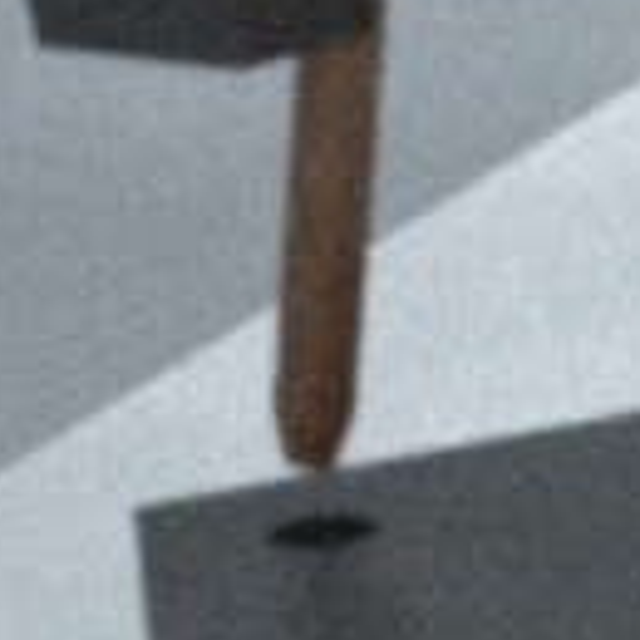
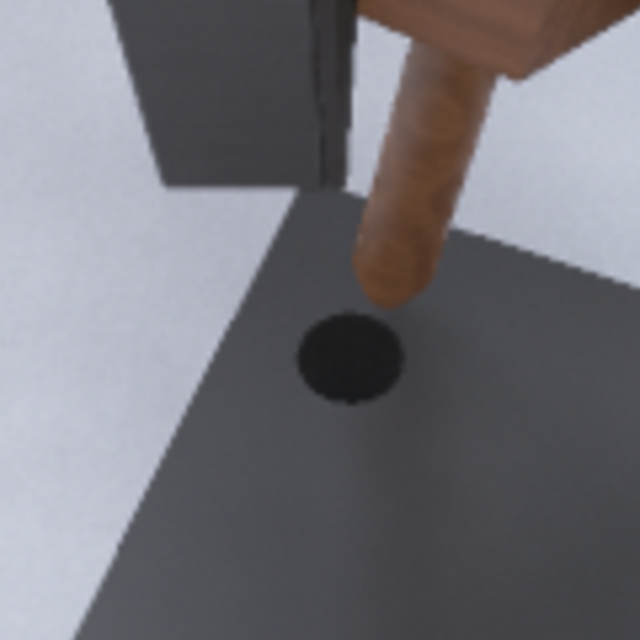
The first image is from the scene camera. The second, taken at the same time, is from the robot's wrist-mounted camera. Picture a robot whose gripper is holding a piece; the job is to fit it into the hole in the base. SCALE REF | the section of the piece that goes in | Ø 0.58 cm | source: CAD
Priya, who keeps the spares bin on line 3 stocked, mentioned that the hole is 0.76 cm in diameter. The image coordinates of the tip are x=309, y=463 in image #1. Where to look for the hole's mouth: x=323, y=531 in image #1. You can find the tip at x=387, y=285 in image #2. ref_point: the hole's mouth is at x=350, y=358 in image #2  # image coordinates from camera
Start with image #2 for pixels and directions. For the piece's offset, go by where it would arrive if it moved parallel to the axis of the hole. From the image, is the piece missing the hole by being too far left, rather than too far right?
No
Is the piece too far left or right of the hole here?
right
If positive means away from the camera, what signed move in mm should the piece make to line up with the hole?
-4 mm
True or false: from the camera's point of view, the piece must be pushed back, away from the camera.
False
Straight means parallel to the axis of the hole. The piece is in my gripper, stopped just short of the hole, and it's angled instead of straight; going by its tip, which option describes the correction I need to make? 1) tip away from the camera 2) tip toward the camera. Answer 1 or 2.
2
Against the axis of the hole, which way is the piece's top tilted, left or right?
Right
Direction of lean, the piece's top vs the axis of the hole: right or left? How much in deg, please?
7.1° right
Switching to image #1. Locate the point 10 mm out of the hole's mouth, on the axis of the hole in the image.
x=309, y=385
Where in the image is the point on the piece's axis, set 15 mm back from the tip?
x=326, y=244
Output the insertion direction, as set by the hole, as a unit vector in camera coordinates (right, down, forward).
[0.08, 0.97, 0.21]
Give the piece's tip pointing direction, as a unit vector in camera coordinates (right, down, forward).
[-0.08, 0.98, 0.20]
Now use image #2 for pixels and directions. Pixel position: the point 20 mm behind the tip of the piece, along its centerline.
x=430, y=141
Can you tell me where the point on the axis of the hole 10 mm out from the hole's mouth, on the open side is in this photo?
x=350, y=279
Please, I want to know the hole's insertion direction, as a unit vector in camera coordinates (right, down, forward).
[-0.05, 0.52, 0.85]
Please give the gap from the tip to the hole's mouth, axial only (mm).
3
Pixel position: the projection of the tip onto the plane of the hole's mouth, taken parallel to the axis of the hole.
x=387, y=311
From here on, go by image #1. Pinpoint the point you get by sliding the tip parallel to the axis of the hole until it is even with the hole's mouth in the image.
x=314, y=511
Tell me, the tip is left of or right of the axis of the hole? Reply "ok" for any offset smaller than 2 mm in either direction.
ok
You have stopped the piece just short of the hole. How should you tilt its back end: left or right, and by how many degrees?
Left, 9.3°
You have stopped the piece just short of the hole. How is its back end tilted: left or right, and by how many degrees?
Right, 9.3°
